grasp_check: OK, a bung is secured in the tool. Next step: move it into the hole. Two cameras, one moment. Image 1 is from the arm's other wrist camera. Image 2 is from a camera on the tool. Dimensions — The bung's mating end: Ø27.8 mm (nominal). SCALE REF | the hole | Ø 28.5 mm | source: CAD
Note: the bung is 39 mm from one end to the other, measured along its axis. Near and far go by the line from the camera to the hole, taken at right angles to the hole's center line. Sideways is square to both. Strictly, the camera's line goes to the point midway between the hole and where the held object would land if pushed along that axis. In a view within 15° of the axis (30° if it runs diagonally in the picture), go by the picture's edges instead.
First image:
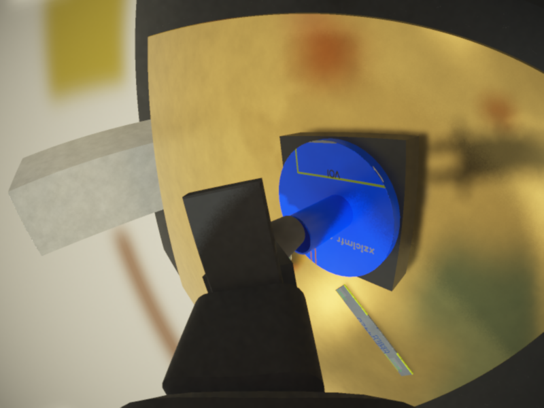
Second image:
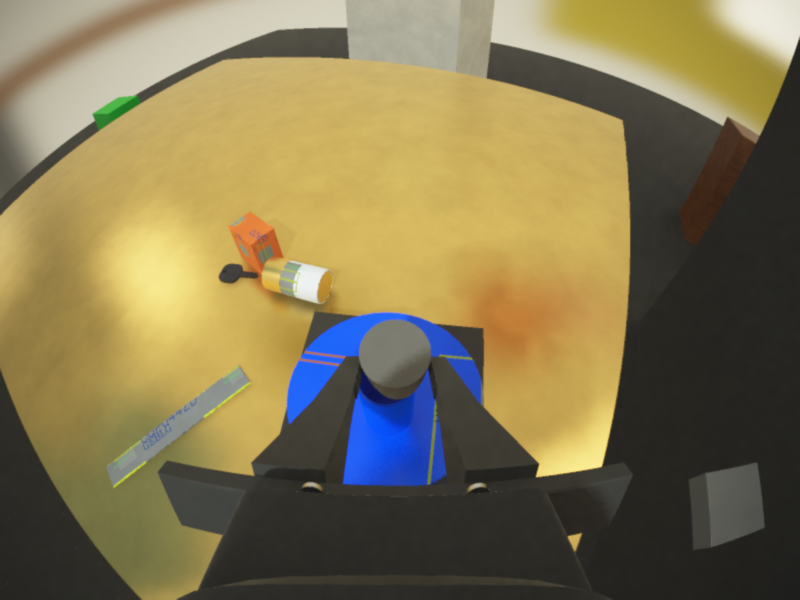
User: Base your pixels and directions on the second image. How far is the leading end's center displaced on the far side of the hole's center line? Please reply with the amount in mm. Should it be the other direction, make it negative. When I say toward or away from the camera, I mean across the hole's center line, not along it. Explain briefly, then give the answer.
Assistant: The second image: leading end at [397, 376], hole at [385, 378]
The first image: leading end at [291, 230], hole at [296, 235]
Let g be the gap along the axis, d the offset away from the second image's camera, and s the offset to the right in the second image
s ≈ 5.9 mm
In the second image it looks 0.6 mm out along the axis: 0.42 g + 0.91 d - 0.03 s = 0.6
In the first image it looks 1.5 mm out along the axis: 0.8 g + 0.54 d - 0.26 s = 1.5
Solving: g = 4.7 mm, d = -1.3 mm
Answer: -1.3

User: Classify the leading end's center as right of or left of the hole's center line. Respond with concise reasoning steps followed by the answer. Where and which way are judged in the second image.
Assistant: Leading end at [397, 376], hole at [385, 378]
Gap along the axis ≈ 4.6 mm
Pushed straight in, it lands at [397, 380]
Its miss has a component of 11.3 px right
Scale that way ≈ 1.93 px/mm
Offset = 11.3 / 1.93 = 5.9 mm
Answer: Right

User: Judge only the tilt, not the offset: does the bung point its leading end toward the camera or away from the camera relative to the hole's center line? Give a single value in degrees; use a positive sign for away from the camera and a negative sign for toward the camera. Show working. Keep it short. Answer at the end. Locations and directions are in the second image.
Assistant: If it were straight, the bung would be seen about 25° from end-on
It's seen about 15° from end-on
Its rear end leans 25 - 15 = 10° toward the camera, so its leading end points away from the camera
Answer: 10

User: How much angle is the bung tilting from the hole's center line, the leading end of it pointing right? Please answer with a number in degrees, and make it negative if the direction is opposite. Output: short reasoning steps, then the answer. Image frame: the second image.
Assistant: Leading end at [397, 376]
30 mm back along its center line: [395, 358]
If it were straight, that would be at [396, 347]
The difference has a component of 1.6 px left
At about 2.32 px/mm, that's 1.6 / 2.32 = 0.7 mm
Its rear end leans asin(0.7 / 30) = 1° that way, so its leading end points right
Answer: 1
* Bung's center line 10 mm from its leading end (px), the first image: [282, 236]
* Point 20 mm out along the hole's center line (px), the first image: [275, 246]
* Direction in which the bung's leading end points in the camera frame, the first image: [0.63, -0.33, 0.70]
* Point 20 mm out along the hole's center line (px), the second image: [384, 361]
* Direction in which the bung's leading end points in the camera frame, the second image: [0.02, 0.45, 0.89]
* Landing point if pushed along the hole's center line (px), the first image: [295, 228]

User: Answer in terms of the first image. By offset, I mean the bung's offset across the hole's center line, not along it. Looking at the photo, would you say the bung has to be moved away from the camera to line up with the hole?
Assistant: Yes

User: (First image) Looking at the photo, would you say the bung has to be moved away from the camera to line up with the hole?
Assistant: Yes
